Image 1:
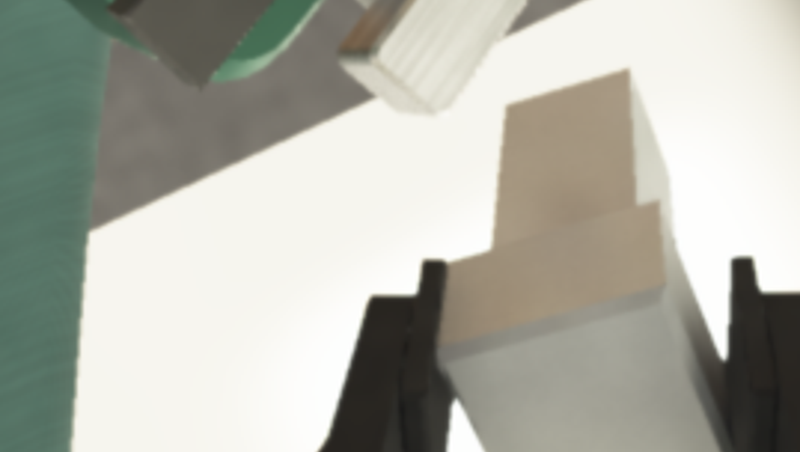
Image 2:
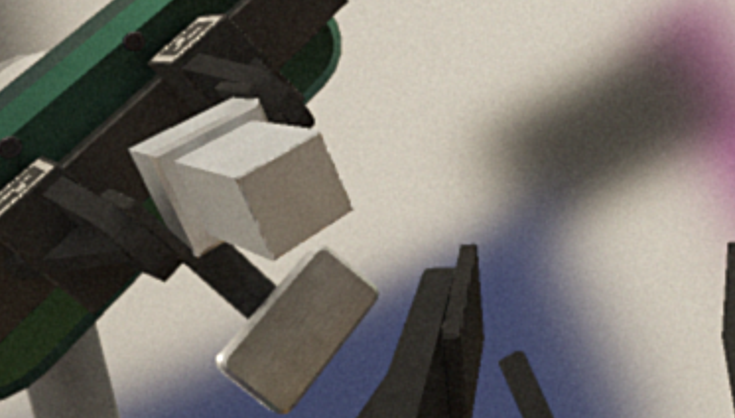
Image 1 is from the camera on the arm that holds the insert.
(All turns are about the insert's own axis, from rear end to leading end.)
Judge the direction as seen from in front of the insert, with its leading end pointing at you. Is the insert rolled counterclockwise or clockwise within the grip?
clockwise
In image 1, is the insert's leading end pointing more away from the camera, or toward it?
away
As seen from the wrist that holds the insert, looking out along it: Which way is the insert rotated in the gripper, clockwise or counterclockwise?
counterclockwise
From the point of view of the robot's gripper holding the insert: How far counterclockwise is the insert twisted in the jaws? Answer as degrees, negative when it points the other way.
19
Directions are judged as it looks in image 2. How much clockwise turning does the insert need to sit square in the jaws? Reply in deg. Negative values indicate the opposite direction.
-19
